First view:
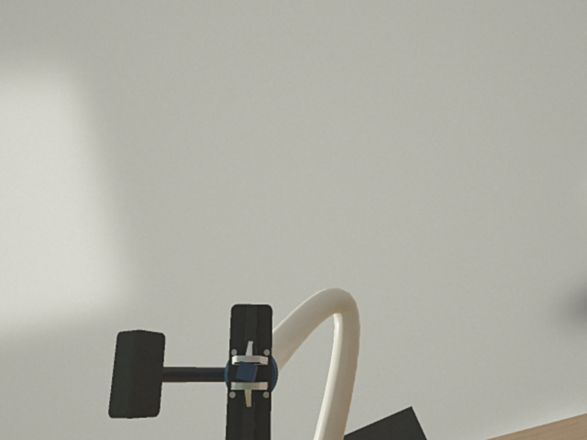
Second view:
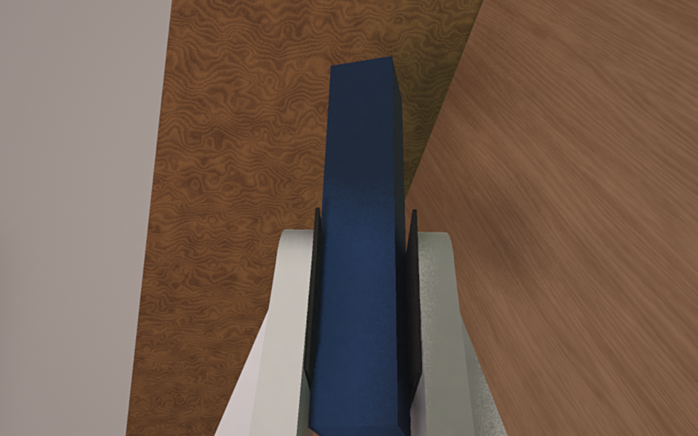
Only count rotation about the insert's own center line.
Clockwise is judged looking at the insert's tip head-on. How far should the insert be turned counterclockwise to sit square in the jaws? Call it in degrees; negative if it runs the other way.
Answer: +13
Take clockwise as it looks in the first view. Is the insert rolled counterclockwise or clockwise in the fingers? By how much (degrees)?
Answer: clockwise, 13°
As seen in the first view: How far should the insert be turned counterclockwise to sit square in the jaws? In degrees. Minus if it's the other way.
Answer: +13
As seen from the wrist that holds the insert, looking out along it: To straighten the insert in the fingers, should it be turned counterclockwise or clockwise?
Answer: clockwise
